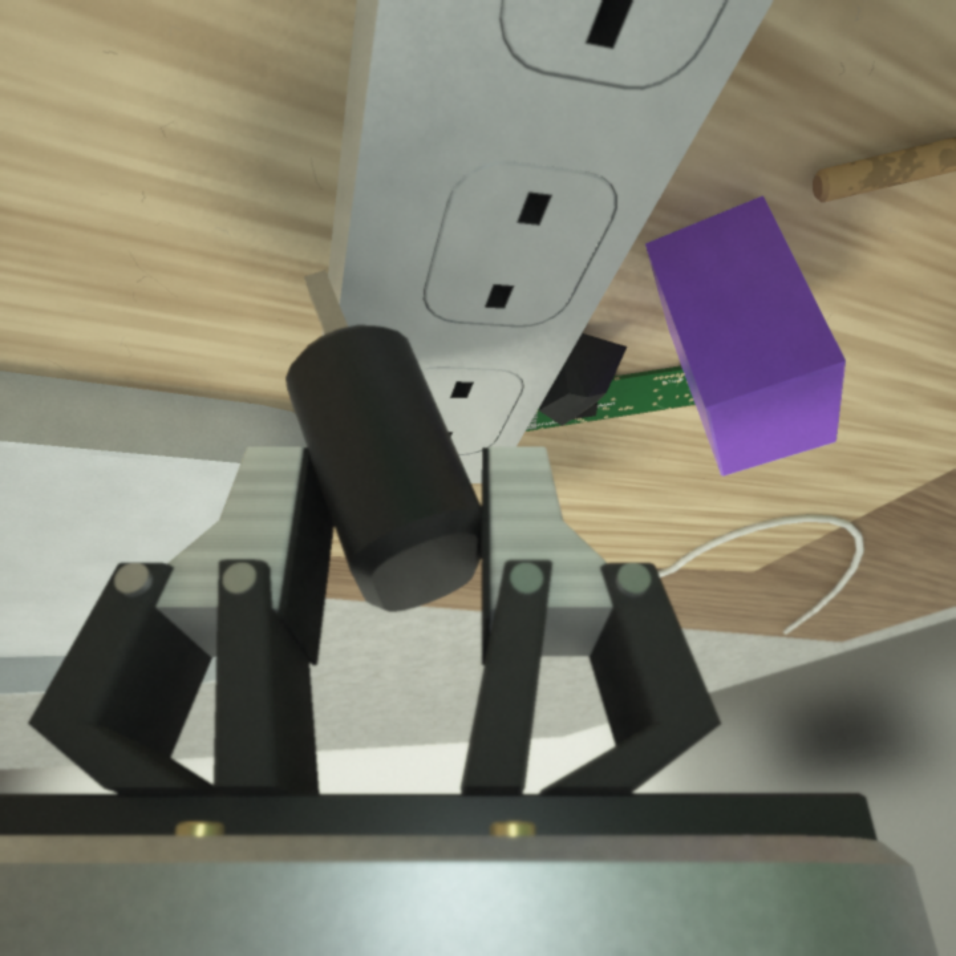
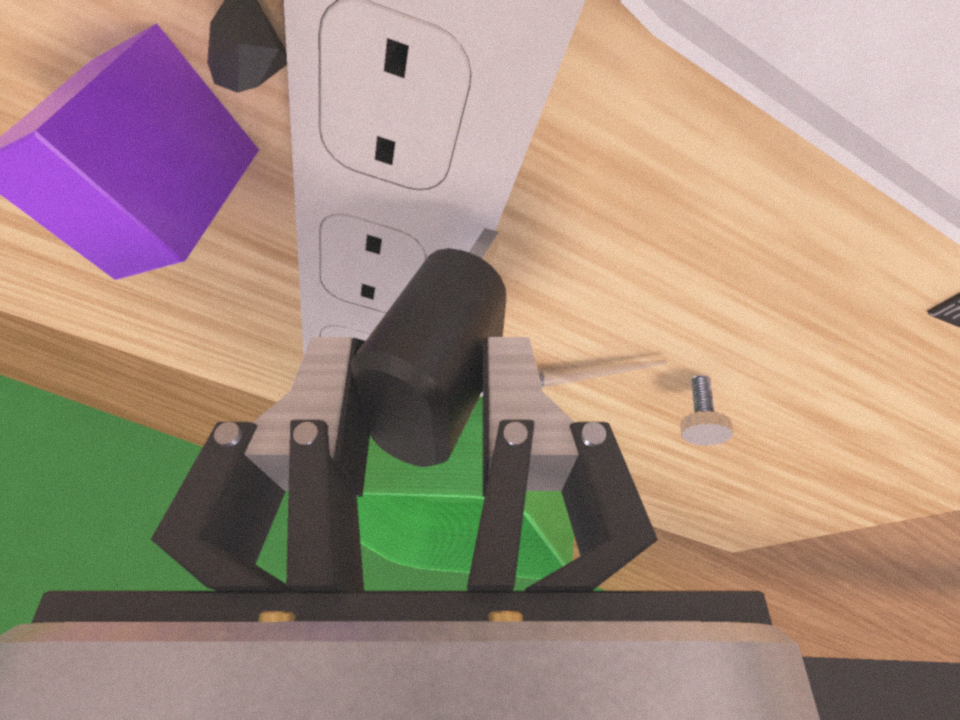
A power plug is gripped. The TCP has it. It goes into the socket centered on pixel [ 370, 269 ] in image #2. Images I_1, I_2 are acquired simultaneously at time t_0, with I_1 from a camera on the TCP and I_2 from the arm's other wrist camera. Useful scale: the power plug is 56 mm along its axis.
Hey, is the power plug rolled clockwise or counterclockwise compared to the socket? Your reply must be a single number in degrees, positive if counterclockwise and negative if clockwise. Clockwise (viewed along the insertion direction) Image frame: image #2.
15

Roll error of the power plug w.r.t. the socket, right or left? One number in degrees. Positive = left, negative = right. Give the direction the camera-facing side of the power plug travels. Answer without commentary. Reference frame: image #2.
15

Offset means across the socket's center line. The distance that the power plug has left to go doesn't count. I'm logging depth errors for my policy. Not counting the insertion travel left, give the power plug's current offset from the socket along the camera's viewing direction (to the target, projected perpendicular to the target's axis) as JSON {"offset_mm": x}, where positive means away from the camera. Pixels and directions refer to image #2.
{"offset_mm": -18.4}

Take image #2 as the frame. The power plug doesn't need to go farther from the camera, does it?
Yes, it does.

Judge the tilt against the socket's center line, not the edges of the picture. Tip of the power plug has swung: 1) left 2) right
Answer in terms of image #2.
2

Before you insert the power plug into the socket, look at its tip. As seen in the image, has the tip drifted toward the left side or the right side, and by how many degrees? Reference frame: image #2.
The right side, 15 degrees

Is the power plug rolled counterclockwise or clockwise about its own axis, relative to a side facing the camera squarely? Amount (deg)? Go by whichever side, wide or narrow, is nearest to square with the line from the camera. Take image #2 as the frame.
21° counterclockwise
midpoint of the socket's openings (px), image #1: [515, 255]
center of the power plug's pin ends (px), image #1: [327, 319]
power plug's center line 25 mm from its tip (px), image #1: [368, 425]
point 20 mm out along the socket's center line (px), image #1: [535, 337]
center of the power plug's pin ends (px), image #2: [490, 269]
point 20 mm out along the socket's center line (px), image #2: [351, 319]
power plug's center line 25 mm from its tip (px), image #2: [454, 329]
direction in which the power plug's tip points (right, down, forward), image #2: [0.38, -0.71, 0.59]
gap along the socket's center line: 2.8 mm
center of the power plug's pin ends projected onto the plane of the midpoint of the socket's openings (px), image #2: [491, 262]
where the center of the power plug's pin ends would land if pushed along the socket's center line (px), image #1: [326, 308]

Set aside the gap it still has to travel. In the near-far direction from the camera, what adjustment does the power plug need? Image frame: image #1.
Move it nearer the camera.

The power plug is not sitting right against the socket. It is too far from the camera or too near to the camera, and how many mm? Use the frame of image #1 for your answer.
Too far from the camera, by 7.3 mm.
